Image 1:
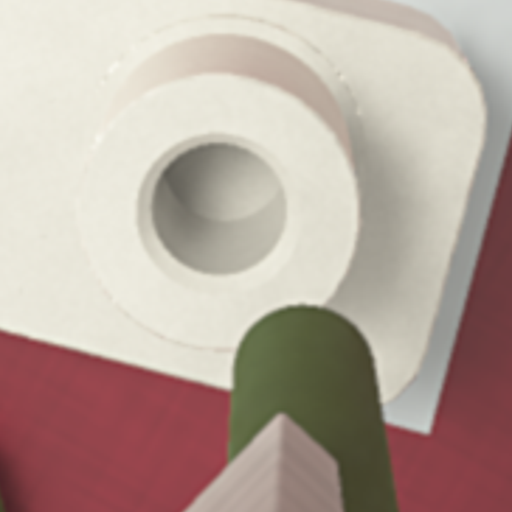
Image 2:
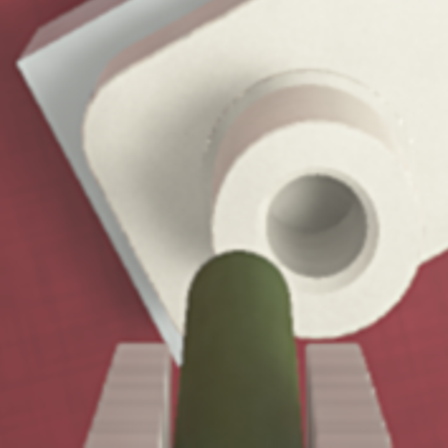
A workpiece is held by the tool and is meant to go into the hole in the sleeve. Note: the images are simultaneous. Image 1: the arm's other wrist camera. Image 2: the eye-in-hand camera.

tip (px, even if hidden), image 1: (303, 365)
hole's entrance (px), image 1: (218, 214)
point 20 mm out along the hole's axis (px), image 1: (211, 290)
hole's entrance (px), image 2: (317, 230)
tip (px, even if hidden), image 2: (238, 297)
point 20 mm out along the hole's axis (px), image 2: (326, 291)
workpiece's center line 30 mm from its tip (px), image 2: (238, 424)
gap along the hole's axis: 20 mm
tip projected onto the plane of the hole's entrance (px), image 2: (239, 235)
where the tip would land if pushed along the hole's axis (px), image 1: (299, 279)
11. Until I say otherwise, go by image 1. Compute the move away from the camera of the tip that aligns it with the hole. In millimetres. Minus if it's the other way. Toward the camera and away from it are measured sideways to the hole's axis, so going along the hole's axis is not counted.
-7
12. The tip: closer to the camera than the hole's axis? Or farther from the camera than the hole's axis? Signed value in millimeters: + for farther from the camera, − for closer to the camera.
+7
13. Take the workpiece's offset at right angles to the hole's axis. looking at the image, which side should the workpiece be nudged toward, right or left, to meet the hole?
left
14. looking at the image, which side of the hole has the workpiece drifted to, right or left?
right
